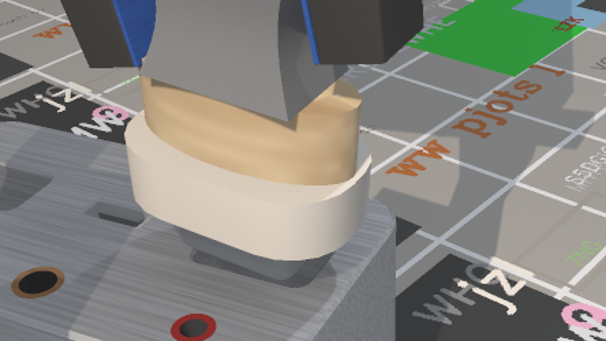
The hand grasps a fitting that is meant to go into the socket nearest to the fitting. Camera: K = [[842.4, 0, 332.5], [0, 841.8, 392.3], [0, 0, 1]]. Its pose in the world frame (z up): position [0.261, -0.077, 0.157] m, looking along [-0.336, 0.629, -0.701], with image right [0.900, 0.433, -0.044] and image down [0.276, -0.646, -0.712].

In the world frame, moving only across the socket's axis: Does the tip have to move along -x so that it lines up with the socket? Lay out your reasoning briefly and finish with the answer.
Move right ≈ 1.9 mm, along [0.83, 0.55, 0.00]
Move farther from the camera ≈ -0.1 mm, along [-0.55, 0.83, 0.00]
x: 1.9 × 0.83 + -0.1 × -0.55 = 1.6 mm
=> No
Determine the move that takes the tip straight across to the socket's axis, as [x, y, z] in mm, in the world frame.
[1.6, 1.0, 0.0]
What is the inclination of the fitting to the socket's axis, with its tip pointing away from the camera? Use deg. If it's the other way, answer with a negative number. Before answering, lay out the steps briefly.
Tip at (251, 242)
30 mm back along its center line: (245, 79)
If it were straight, that would be at (228, 76)
The difference has a component of 4.4 px closer to the camera
At about 2.85 px/mm, that's 4.4 / 2.85 = 1.5 mm
Its rear end leans asin(1.5 / 30) = 3° that way, so its tip points farther from the camera
=> 3
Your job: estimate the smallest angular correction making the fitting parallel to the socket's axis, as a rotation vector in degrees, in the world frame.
[0, -6, 0]
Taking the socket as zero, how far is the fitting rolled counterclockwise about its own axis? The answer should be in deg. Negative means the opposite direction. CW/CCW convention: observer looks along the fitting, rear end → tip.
-2
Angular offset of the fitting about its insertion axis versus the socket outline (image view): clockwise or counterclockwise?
clockwise
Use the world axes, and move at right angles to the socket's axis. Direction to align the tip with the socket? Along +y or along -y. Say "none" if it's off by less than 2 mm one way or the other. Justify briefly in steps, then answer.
Move right ≈ 1.9 mm, along [0.83, 0.55, 0.00]
Move farther from the camera ≈ -0.1 mm, along [-0.55, 0.83, 0.00]
y: 1.9 × 0.55 + -0.1 × 0.83 = 1.0 mm
=> none
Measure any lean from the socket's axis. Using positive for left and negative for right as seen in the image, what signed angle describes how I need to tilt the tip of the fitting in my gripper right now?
-5°
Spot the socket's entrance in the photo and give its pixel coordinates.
(263, 251)
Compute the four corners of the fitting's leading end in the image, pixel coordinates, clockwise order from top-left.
(178, 242), (219, 205), (322, 242), (285, 283)
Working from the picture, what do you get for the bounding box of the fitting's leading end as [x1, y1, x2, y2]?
[178, 205, 322, 283]
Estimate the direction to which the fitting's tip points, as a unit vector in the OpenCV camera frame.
[-0.04, 0.68, 0.73]
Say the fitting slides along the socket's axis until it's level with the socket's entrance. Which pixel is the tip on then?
(252, 251)
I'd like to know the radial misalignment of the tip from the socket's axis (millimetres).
1.9 mm
